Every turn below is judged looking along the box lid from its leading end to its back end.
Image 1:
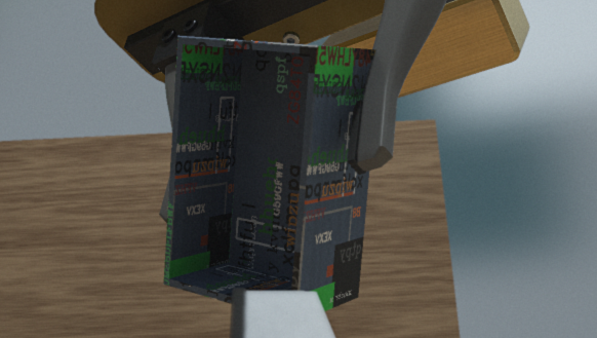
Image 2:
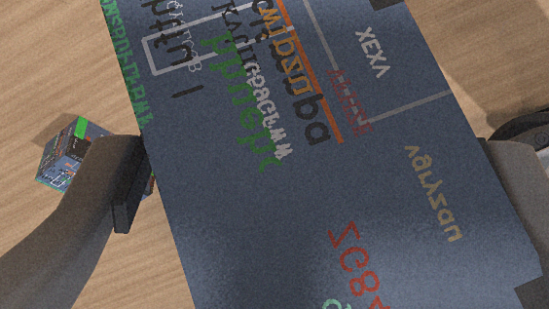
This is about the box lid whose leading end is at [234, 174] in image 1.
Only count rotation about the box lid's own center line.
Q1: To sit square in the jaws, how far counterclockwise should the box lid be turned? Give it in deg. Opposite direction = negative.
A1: +22.7
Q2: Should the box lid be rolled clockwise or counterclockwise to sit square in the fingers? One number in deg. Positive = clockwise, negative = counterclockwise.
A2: -22.7
